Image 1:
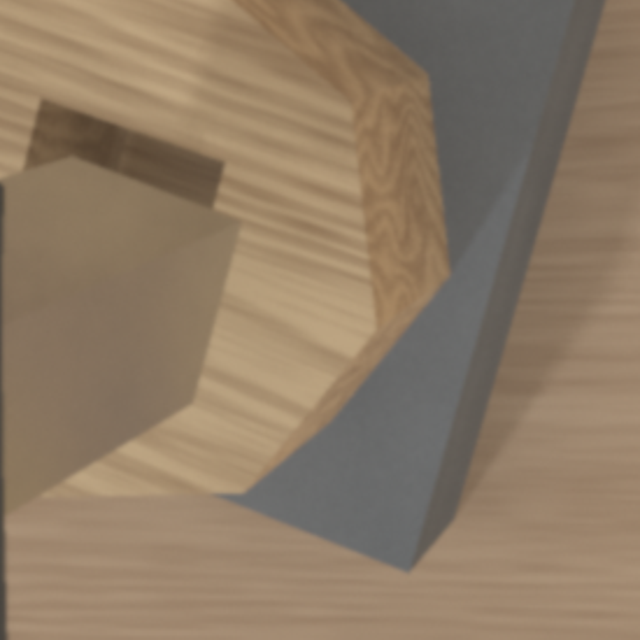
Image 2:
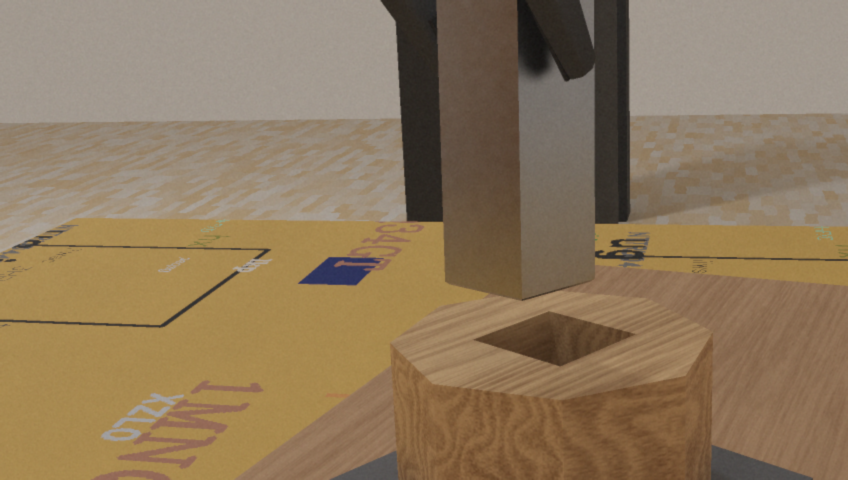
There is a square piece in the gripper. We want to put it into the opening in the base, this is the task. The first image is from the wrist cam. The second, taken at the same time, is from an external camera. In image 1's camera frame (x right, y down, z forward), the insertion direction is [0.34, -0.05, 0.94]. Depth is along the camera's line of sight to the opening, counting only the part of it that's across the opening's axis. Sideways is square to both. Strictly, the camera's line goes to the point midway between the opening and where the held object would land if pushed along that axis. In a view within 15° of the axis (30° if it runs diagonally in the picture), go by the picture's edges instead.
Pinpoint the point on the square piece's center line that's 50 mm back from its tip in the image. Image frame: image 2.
(515, 27)

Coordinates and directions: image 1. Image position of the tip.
(134, 277)

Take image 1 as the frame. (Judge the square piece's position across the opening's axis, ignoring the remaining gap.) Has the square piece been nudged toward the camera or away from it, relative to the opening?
Toward it

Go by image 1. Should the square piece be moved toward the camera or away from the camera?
away from the camera

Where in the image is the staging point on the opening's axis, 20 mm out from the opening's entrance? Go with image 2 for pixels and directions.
(552, 243)

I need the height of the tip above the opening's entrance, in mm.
14.1 mm

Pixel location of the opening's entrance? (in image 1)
(106, 226)

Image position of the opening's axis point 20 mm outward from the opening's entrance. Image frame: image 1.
(33, 256)

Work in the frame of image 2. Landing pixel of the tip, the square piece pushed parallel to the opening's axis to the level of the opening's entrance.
(521, 349)

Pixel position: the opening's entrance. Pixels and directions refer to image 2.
(554, 336)

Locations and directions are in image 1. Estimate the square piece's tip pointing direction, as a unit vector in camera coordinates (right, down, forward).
[0.39, -0.06, 0.92]

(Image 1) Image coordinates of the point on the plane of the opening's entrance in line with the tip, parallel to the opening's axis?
(181, 255)

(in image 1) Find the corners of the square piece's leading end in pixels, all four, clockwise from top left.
(77, 162), (238, 223), (191, 395), (35, 329)

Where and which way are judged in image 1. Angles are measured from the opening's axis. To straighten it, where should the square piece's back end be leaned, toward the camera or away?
It should be leaned toward the camera.

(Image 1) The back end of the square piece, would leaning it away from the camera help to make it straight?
No

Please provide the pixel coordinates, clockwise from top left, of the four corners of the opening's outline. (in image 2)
(472, 339), (549, 311), (636, 334), (560, 366)

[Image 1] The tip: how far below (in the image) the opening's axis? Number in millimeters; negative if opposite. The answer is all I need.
6.5

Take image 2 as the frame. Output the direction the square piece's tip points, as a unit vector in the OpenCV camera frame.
[0.03, 0.98, 0.20]

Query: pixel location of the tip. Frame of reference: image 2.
(519, 282)

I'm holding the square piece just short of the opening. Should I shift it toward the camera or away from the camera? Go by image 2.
I should shift it away from the camera.
